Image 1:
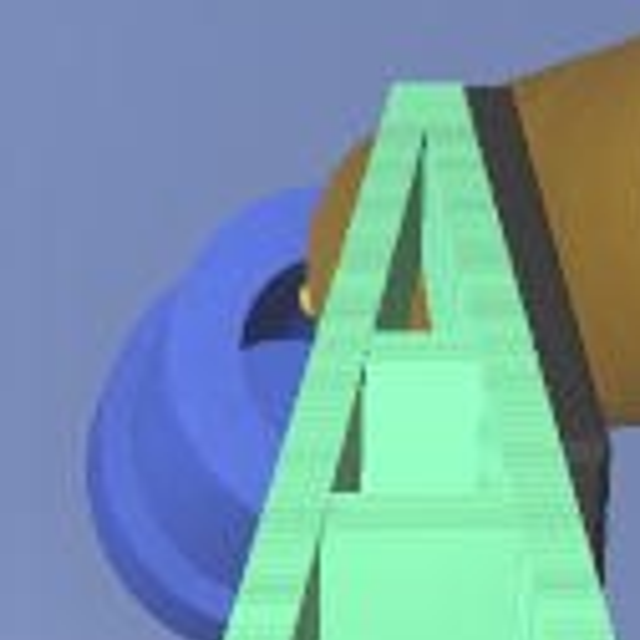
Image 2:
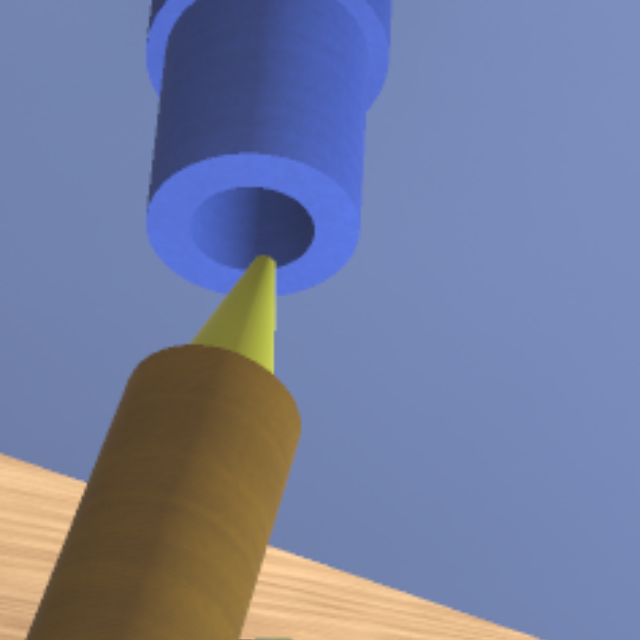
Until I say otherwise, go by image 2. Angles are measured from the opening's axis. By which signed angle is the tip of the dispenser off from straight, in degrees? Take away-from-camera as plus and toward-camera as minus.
+11.6°
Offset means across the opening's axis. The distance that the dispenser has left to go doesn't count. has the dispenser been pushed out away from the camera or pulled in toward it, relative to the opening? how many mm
pushed out away from the camera, 3.0 mm
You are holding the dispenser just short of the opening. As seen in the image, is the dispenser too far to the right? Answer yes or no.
Yes
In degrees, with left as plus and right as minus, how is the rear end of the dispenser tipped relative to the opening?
+10.1°
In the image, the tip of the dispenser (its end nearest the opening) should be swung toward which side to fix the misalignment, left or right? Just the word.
left
